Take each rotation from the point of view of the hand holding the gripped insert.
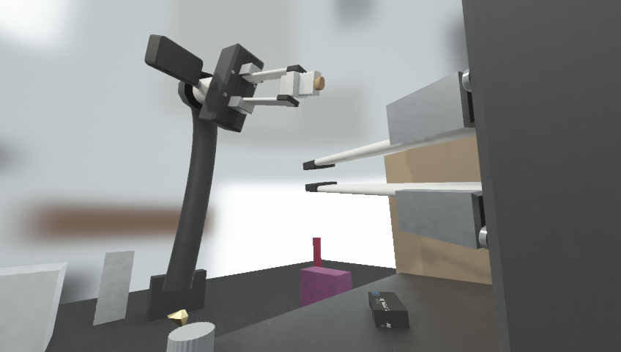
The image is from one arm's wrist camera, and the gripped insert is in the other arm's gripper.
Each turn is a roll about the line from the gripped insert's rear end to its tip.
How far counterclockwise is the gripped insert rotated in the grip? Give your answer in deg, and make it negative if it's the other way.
-20

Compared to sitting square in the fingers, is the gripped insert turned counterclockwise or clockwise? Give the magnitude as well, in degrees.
clockwise, 20°

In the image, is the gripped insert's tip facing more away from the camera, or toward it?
toward
